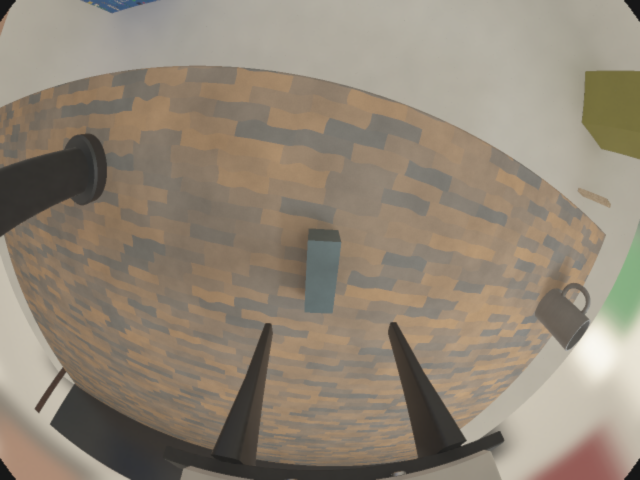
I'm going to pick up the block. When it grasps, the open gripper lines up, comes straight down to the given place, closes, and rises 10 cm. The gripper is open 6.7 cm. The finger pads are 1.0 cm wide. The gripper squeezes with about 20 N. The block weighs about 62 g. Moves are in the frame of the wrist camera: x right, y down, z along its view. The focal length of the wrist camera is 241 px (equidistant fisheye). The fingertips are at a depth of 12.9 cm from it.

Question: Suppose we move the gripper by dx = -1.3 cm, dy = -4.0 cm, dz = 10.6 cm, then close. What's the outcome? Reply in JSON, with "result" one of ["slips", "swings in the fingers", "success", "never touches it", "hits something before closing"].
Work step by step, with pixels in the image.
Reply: Open fingertips: (279, 249) and (347, 250)
Their height above the table: 0.8 cm
Way in: clear.
The fingers overlap it by 2.1 cm from their tips.
Width at the pads: 2.9 cm
Once gripped, the pads press on it head-on.
Weight: about 62 g
Center of mass: (320, 272), 2.1 cm horizontally from the middle of where it's gripped
The pads can hold that.
Answer: {"result": "success"}

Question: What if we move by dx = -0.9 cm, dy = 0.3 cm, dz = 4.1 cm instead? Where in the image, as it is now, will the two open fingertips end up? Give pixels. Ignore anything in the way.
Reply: (271, 312) and (362, 313)

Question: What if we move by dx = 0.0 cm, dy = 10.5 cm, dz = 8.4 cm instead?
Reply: (293, 391) and (358, 390)
